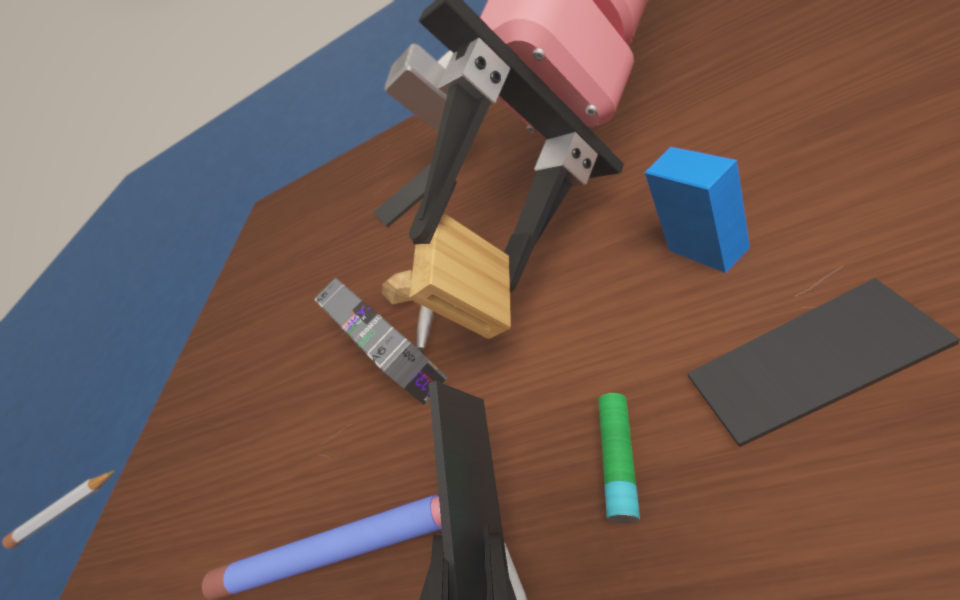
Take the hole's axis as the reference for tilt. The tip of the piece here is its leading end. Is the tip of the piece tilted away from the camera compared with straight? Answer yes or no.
no
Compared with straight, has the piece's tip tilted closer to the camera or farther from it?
Closer to the camera.
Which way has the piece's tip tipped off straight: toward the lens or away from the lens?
Toward the lens, by 7°.
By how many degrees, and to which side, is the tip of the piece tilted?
9° to the left
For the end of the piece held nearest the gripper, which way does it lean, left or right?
right
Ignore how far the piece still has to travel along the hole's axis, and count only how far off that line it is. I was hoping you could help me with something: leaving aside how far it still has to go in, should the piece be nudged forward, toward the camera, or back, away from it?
back
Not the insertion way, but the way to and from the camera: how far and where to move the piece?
2.2 mm farther from the camera
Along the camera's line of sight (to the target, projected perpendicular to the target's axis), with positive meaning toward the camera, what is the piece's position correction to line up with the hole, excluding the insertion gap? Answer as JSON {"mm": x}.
{"mm": -2.2}
